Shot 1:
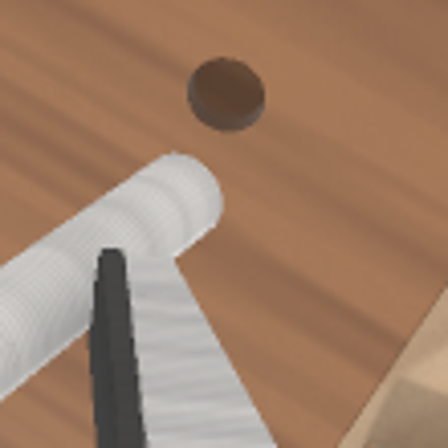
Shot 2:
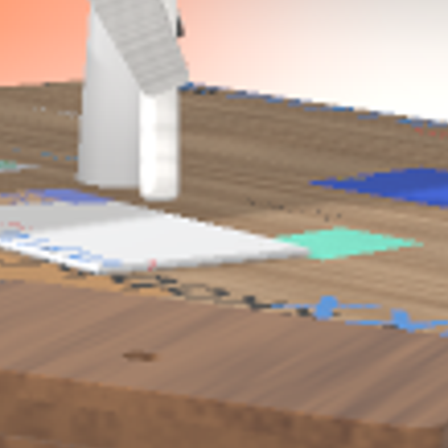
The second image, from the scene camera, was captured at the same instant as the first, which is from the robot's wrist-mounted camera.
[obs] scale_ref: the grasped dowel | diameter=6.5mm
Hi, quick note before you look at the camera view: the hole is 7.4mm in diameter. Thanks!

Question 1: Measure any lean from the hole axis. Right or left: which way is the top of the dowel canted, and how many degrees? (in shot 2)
Left, 3 degrees
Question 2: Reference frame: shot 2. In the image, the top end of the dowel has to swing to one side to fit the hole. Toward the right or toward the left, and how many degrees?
Toward the right, 3°
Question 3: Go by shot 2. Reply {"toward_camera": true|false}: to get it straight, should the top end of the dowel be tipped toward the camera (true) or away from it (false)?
{"toward_camera": true}
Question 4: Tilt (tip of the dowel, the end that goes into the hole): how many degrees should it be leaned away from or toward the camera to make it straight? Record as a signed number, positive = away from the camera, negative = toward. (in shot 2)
18°
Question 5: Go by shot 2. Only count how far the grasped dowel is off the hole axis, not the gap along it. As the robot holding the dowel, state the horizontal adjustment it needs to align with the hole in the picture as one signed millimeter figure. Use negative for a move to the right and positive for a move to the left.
+1 mm
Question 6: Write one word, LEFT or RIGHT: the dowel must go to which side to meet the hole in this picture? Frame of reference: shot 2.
LEFT
